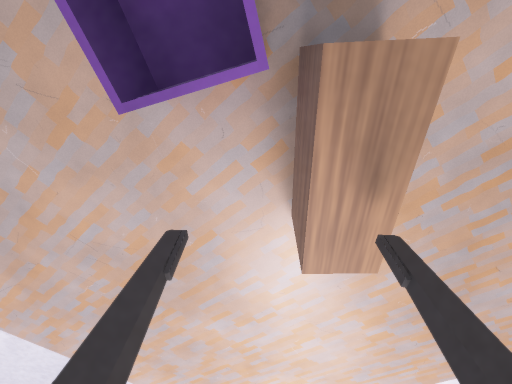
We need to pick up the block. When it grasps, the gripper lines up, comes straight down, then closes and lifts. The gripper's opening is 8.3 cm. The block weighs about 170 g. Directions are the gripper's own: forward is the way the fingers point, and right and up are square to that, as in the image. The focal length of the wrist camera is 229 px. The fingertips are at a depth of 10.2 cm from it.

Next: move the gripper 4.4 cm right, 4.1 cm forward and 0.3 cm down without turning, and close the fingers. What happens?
It's held firmly, and lifts cleanly.
